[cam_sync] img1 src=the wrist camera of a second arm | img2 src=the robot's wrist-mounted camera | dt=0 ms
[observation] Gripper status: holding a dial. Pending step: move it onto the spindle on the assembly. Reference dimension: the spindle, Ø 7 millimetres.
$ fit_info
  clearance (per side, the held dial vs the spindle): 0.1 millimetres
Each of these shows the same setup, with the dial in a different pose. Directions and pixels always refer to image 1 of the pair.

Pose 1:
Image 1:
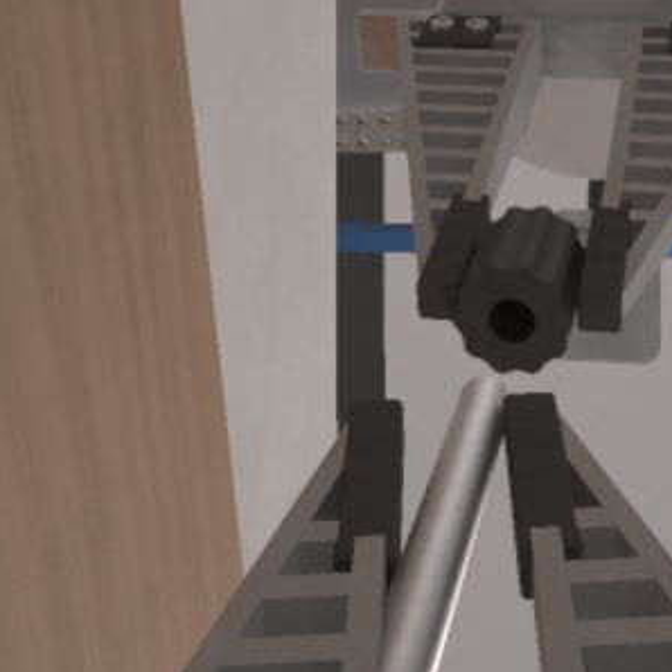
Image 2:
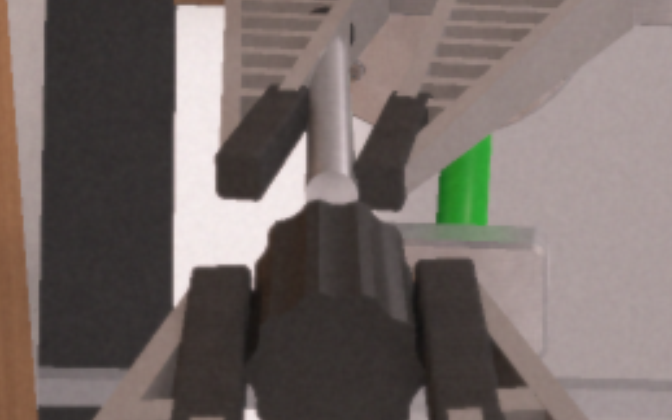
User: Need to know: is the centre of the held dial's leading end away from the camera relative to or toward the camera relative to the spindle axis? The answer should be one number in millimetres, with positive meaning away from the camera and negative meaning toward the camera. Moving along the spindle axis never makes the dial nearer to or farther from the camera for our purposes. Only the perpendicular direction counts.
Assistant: 0
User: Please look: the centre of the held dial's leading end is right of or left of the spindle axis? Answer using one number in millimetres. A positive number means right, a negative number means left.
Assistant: 0
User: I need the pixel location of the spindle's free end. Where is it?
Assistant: [486, 400]

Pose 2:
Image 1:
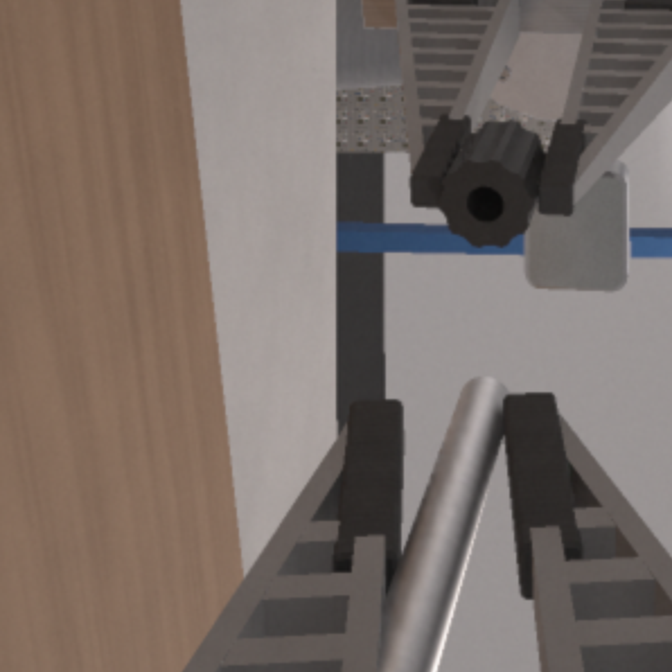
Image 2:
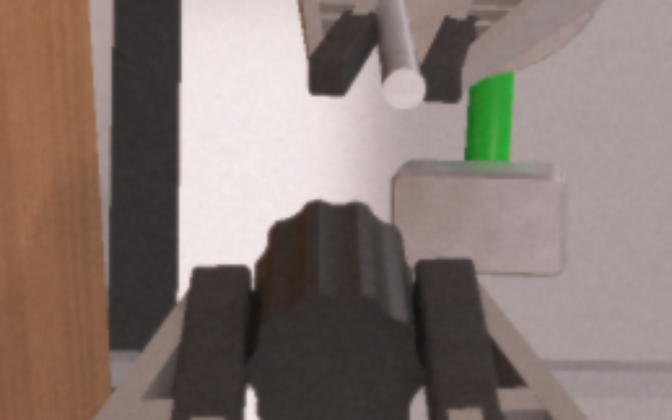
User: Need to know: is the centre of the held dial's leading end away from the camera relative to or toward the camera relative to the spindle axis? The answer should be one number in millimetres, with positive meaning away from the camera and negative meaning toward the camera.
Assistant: 6
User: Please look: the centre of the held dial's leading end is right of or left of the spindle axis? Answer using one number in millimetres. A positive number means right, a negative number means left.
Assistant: -11
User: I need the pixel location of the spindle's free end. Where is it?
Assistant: [486, 400]

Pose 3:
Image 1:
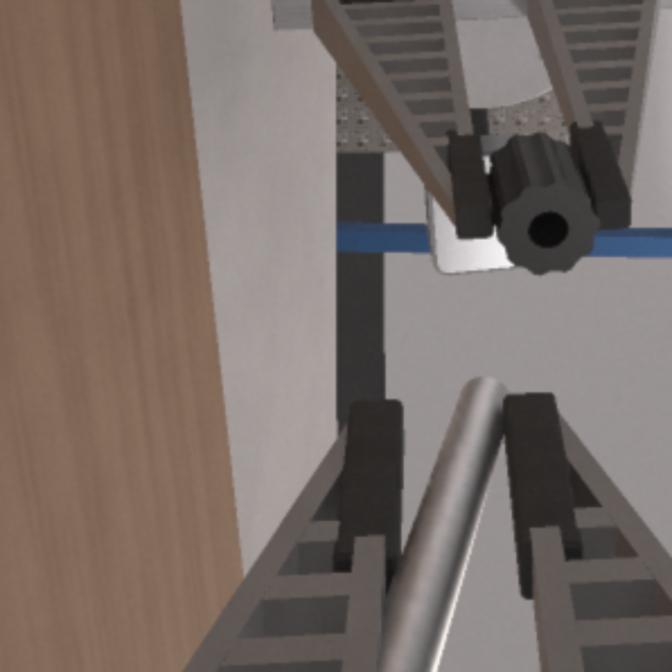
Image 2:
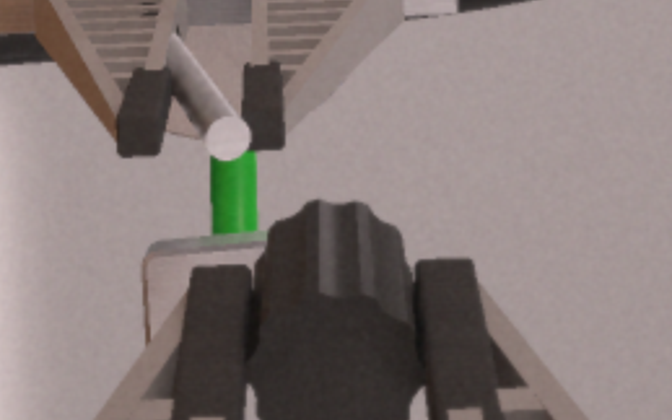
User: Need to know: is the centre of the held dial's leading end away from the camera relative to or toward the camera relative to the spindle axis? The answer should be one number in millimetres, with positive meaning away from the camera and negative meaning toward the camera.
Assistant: 0
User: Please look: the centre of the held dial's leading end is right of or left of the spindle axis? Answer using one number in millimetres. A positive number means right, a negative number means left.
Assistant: 1
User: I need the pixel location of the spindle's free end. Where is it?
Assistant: [486, 400]
